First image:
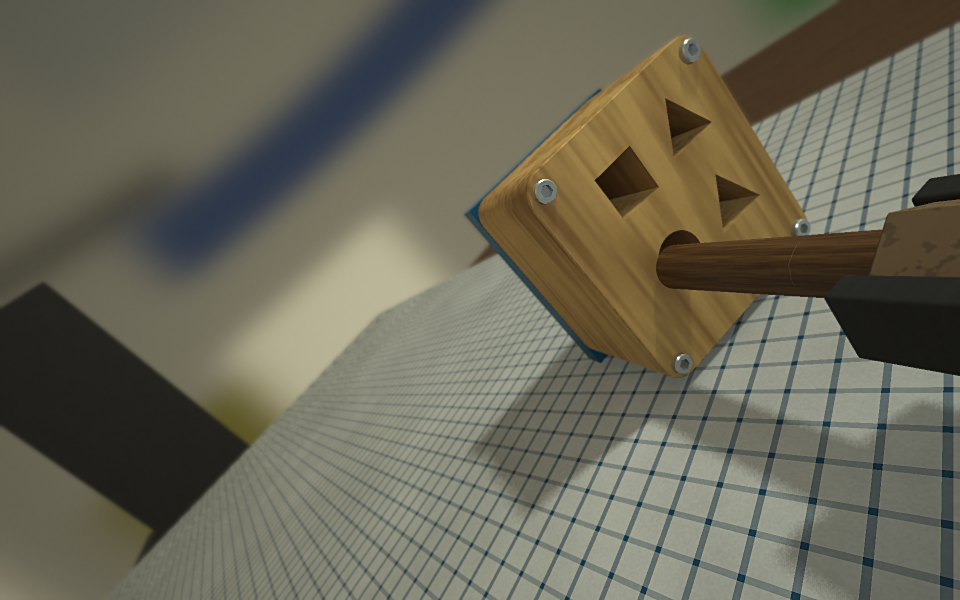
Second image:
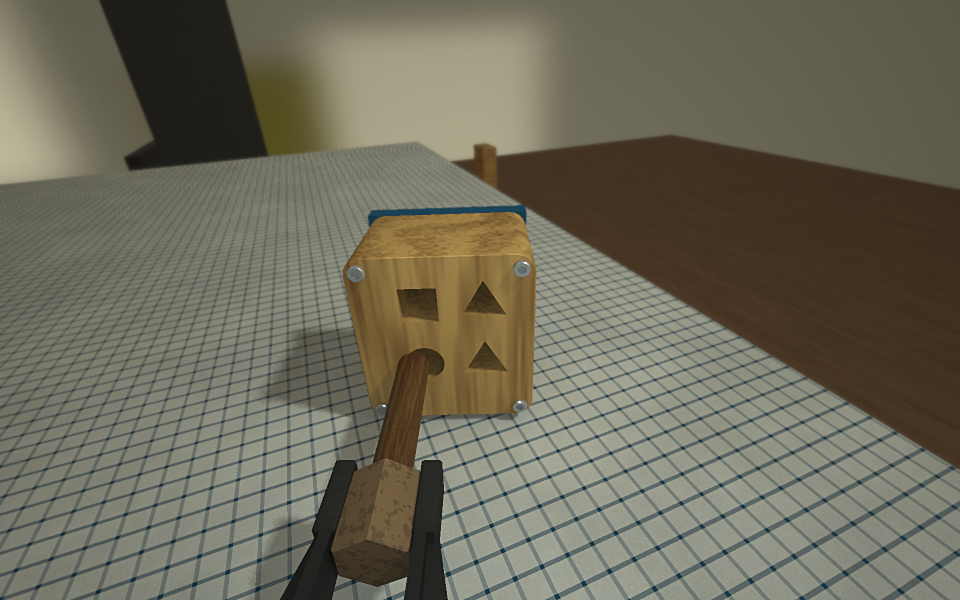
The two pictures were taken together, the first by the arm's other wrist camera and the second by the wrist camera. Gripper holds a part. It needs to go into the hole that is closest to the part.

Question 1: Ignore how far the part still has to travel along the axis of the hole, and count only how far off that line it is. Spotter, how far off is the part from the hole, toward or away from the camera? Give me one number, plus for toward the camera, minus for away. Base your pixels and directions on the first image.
+3.5 mm
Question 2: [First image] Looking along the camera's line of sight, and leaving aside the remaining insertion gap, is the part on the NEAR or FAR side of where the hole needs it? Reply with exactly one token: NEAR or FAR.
NEAR
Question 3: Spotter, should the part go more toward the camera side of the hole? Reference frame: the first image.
No
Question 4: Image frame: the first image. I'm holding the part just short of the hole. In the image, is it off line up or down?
down
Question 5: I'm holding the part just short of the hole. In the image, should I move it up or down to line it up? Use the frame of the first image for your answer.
up
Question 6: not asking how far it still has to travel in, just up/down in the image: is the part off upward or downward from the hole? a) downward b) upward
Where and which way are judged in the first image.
a
